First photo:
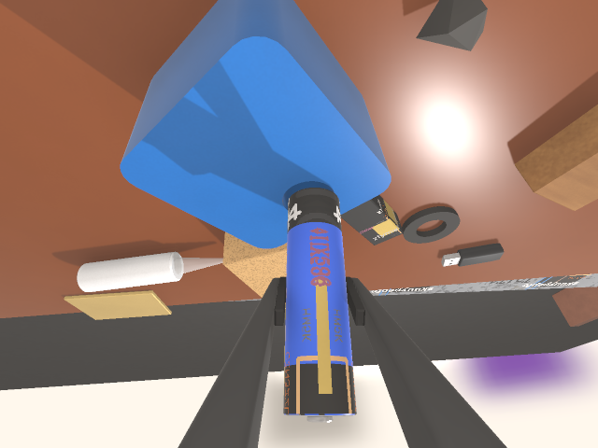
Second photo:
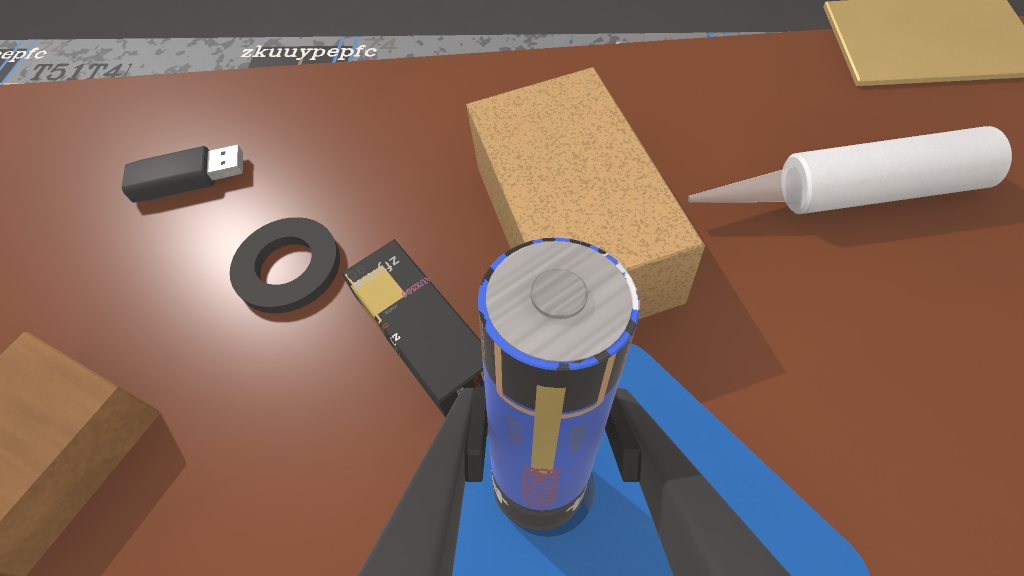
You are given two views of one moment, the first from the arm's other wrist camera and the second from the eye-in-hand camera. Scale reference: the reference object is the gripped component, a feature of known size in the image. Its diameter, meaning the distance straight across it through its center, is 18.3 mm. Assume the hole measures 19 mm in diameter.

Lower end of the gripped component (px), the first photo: (313, 202)
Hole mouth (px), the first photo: (308, 199)
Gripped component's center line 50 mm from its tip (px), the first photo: (317, 351)
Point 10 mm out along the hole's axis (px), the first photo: (311, 222)
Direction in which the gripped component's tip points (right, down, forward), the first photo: [0.00, -0.86, 0.52]
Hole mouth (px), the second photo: (546, 486)
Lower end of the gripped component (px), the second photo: (538, 483)
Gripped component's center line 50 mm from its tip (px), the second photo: (551, 361)
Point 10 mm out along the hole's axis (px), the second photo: (545, 473)
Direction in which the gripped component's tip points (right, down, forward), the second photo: [0.00, 0.59, 0.81]
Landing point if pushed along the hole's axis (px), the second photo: (538, 484)
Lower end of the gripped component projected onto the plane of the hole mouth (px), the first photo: (313, 200)

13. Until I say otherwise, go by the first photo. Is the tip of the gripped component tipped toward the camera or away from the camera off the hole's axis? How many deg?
Toward, 4°

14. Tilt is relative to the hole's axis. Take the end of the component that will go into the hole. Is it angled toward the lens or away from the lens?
Toward the lens

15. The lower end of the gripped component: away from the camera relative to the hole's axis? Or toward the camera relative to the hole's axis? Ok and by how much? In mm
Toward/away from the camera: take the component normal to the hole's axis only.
Away, 0.5 mm

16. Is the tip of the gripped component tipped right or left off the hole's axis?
Right

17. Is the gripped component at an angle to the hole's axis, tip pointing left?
No

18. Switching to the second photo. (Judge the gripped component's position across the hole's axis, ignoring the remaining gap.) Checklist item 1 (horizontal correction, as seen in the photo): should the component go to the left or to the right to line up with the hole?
Right

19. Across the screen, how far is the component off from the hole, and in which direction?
1.6 mm to the left
